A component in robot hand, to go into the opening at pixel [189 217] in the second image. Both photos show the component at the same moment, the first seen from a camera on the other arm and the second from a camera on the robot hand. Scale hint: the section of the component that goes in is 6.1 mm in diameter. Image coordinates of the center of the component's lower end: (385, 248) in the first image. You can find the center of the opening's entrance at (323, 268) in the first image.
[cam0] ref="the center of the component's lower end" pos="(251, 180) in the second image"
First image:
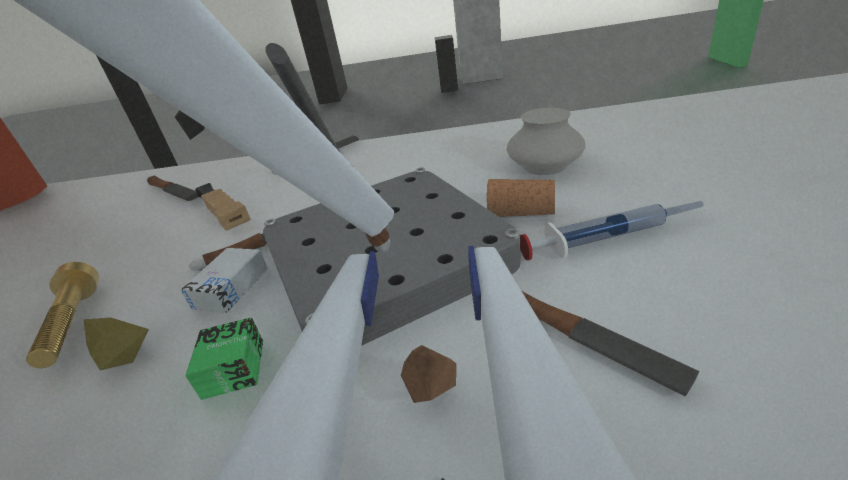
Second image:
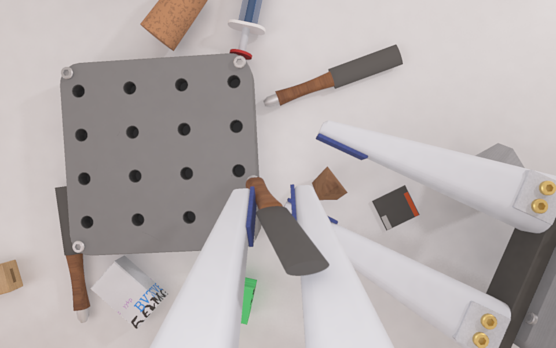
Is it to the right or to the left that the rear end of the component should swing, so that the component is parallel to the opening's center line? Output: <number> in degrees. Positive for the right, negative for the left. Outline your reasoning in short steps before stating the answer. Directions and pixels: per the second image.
Tip at (251, 180)
50 mm back along its center line: (279, 223)
If it were straight, that would be at (234, 187)
The difference has a component of 43.4 px to the right
At about 3.1 px/mm, that's 43.4 / 3.1 = 14.0 mm
Its rear end leans asin(14.0 / 50) = 16° that way, so its tip points to the left
Answer: -16
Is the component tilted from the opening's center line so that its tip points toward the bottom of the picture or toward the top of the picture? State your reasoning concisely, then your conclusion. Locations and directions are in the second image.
Tip at (251, 180)
50 mm back along its center line: (279, 223)
If it were straight, that would be at (234, 187)
The difference has a component of 37.2 px toward the bottom of the picture
At about 3.1 px/mm, that's 37.2 / 3.1 = 12.0 mm
Its rear end leans asin(12.0 / 50) = 14° that way, so its tip points toward the top of the picture
Answer: up
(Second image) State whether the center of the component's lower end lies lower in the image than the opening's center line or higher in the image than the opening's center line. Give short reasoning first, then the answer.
Tip at (251, 180), opening at (189, 217)
Gap along the axis ≈ 22.6 mm
Pushed straight in, it lands at (256, 178)
Its miss has a component of 39.5 px toward the top of the picture
Scale that way ≈ 1.9 px/mm
Offset = 39.5 / 1.9 = 20.8 mm
Answer: higher
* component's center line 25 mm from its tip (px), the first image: (361, 205)
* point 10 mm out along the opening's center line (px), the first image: (317, 250)
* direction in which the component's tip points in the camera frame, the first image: [0.23, 0.57, 0.79]
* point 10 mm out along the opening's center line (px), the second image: (183, 220)
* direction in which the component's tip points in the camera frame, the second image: [-0.25, -0.27, 0.93]
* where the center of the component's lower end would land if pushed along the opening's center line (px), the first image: (396, 296)
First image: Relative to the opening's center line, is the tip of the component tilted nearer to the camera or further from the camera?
further
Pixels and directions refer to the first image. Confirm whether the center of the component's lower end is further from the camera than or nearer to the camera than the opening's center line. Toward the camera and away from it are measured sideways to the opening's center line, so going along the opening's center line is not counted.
nearer
